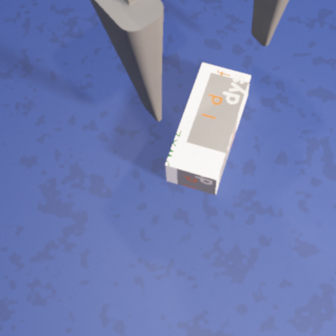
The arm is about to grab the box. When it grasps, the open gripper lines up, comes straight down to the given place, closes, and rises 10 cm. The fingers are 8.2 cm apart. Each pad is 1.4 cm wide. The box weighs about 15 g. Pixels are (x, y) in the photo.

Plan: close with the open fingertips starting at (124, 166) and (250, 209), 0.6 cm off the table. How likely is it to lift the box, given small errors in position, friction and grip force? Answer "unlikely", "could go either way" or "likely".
could go either way
